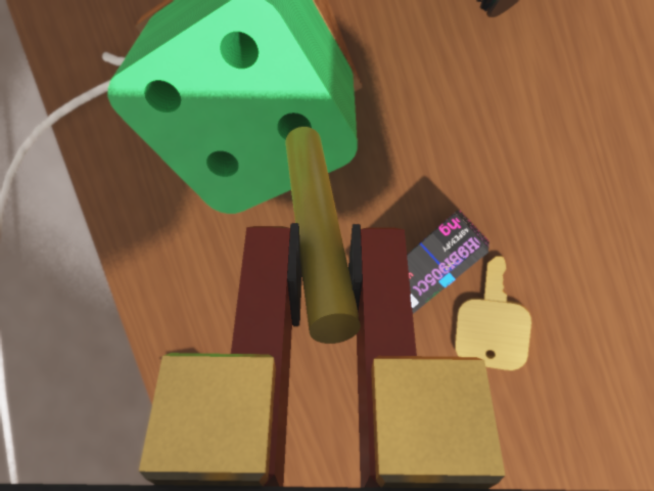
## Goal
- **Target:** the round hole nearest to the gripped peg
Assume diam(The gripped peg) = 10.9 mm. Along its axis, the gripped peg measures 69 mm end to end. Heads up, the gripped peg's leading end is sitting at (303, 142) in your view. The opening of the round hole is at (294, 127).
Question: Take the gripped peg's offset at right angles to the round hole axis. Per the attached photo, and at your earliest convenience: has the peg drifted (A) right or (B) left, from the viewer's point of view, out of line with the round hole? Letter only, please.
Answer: A
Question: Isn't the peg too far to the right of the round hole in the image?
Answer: Yes
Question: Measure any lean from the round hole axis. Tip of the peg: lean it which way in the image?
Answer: Right
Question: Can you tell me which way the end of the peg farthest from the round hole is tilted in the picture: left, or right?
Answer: Right
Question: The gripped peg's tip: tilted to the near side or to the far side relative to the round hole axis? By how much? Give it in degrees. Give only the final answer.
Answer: 1.2° to the far side
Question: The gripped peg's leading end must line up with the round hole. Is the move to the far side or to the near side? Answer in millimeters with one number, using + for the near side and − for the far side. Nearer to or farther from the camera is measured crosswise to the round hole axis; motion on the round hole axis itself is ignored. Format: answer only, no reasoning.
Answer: -3.8
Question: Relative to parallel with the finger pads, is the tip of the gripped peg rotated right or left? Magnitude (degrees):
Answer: 7.8° left
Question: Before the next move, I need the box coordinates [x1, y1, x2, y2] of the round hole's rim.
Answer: [277, 112, 311, 142]
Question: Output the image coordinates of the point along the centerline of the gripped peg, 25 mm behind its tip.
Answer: (312, 194)
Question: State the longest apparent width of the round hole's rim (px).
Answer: 34
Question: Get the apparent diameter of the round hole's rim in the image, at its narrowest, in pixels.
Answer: 29
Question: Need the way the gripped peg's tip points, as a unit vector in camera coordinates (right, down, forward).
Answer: [-0.13, -0.71, 0.69]
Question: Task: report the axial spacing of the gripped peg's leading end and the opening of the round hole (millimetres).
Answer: 13.2
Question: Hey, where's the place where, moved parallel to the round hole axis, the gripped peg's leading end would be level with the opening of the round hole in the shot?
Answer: (304, 118)
